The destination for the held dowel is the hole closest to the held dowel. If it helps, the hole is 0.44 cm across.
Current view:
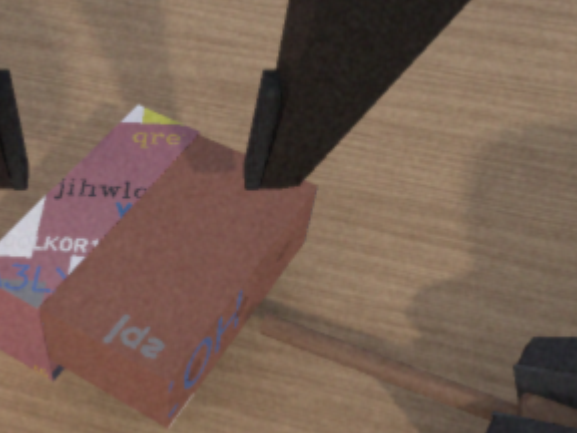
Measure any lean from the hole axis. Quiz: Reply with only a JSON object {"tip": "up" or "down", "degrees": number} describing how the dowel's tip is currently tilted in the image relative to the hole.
{"tip": "down", "degrees": 6.5}

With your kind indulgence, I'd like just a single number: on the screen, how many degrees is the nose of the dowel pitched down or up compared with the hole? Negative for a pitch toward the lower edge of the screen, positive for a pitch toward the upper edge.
-6.5°

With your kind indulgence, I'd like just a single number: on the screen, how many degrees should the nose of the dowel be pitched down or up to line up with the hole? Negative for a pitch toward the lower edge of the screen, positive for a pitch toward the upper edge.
+6.5°

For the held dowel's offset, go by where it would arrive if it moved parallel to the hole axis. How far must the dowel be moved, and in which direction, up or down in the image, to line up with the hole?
1 mm up

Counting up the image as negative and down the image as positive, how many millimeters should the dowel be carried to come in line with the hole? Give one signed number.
-1 mm

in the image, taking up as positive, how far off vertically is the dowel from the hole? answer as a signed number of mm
-1 mm
